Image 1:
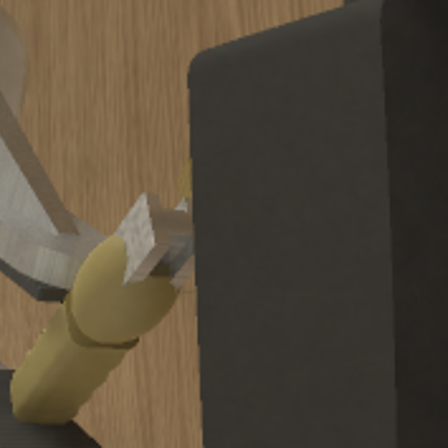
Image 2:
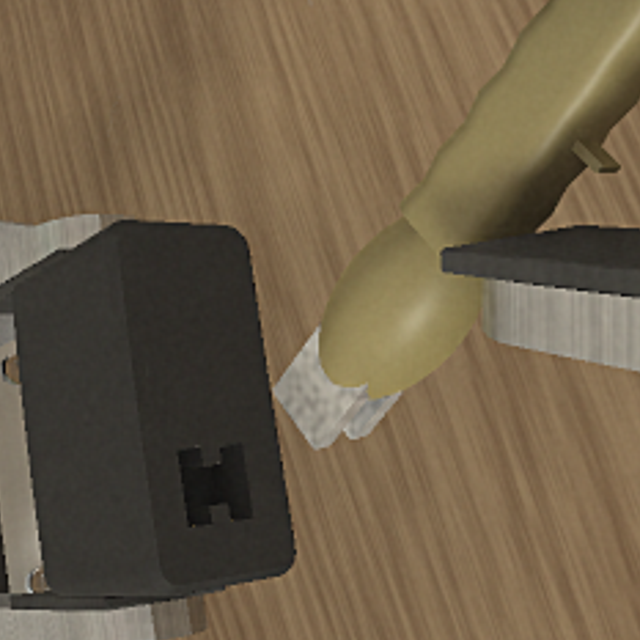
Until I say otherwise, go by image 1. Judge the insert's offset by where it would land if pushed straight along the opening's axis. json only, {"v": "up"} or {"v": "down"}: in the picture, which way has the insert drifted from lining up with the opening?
{"v": "down"}
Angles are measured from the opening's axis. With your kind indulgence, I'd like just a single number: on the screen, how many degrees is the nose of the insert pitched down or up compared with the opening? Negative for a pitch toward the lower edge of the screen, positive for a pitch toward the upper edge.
+30.0°
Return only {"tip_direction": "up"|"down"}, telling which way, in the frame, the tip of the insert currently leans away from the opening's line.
{"tip_direction": "up"}
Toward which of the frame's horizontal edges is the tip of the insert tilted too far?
Toward the top edge
